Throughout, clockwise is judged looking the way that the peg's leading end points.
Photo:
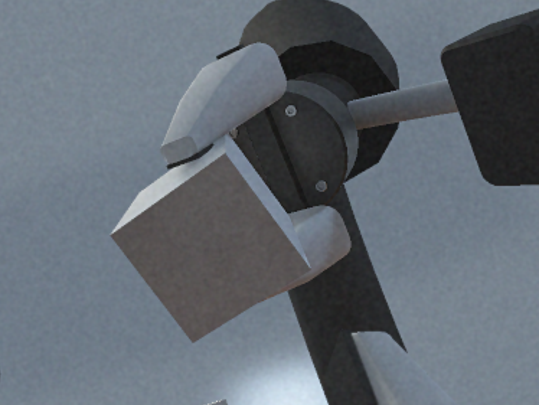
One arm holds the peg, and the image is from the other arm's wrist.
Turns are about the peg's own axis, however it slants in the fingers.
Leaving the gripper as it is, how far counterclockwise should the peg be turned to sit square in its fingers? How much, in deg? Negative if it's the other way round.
+13.2
